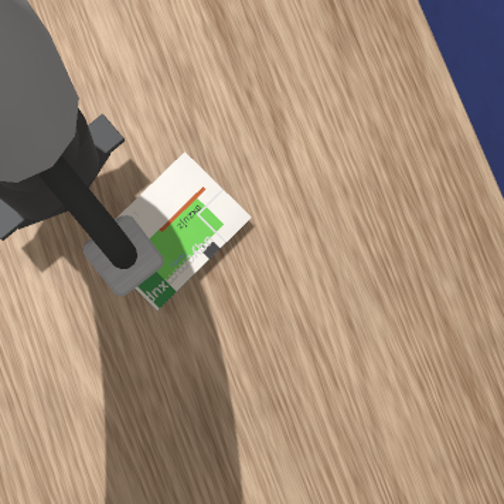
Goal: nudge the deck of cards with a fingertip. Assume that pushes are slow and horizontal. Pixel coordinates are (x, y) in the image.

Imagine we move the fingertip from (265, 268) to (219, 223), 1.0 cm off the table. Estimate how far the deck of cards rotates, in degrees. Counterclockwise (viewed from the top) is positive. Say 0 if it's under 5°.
15
